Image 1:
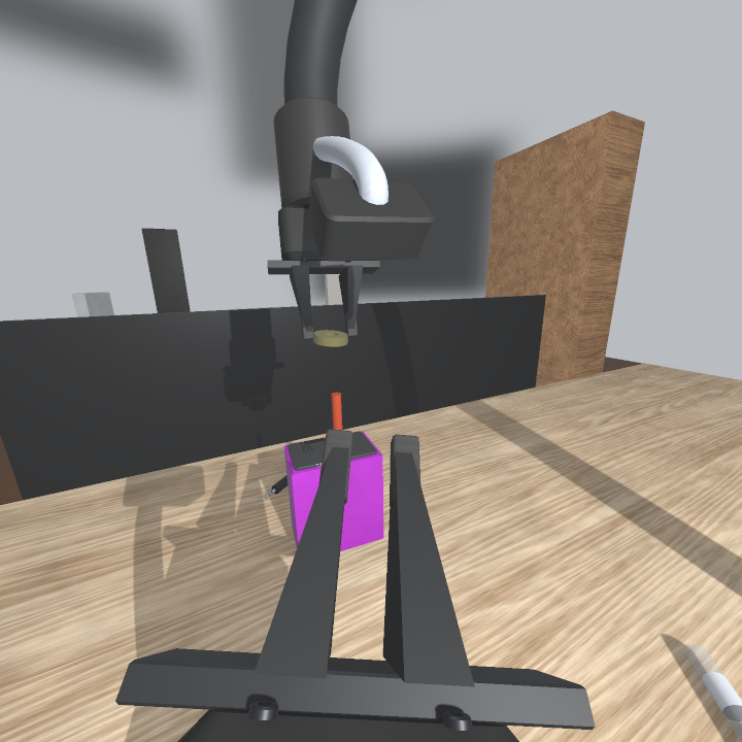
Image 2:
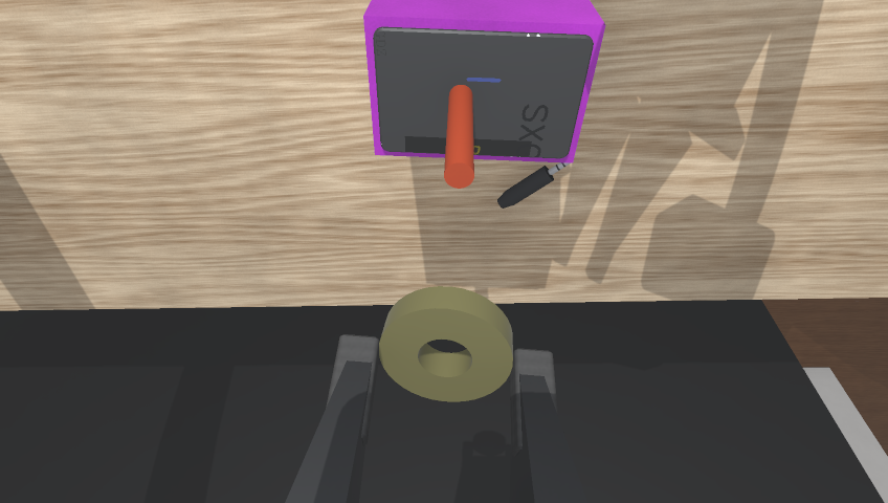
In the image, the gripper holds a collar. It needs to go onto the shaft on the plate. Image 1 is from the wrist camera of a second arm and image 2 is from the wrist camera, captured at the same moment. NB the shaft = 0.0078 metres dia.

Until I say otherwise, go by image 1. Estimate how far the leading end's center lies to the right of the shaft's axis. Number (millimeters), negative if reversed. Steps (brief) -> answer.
Leading end at (330, 342), shaft at (336, 393)
Gap along the axis ≈ 39.3 mm
Pushed straight on, it lands at (332, 388)
Its miss has a component of 2.8 px left
Scale that way ≈ 1.23 px/mm
Offset = 2.8 / 1.23 = 2.3 mm
Final answer: -2.3
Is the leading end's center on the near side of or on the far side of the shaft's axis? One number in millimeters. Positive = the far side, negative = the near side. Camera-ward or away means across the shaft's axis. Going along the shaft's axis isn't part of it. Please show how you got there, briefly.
Image 1: leading end at (330, 342), shaft at (336, 393)
Image 2: leading end at (448, 334), shaft at (459, 175)
Let g be the gap along the axis, d the offset away from image 1's camera, and s the offset to the right in image 1
s ≈ -2.3 mm
In image 1 it looks 41.9 mm out along the axis: 0.95 g + 0.32 d = 41.9
In image 2 it looks 33.8 mm out along the axis: 0.55 g + 0.8 d - 0.22 s = 33.8
Solving: g = 39.2 mm, d = 14.7 mm
Final answer: +14.7
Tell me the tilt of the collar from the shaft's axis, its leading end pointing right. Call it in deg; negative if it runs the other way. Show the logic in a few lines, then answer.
Leading end at (330, 342)
10 mm back along its center line: (331, 330)
If it were straight, that would be at (329, 329)
The difference has a component of 1.3 px right
At about 1.26 px/mm, that's 1.3 / 1.26 = 1.0 mm
Its rear end leans asin(1.0 / 10) = 6° that way, so its leading end points left
Final answer: -6
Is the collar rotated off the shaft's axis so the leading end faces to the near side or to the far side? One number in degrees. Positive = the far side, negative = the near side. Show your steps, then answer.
If it were straight, the collar would be seen about 80° from end-on
It's seen about 75° from end-on
Its rear end leans 80 - 75 = 5° to the near side, so its leading end points to the far side
Final answer: +5
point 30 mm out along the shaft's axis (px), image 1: (334, 357)
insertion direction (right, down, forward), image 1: [0.02, 0.97, 0.26]
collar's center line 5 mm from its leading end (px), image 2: (445, 352)
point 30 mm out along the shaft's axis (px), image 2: (457, 256)
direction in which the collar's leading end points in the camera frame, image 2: [0.11, -0.58, 0.81]
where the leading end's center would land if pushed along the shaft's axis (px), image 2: (452, 220)
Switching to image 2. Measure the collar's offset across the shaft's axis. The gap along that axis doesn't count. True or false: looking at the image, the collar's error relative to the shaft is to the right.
False
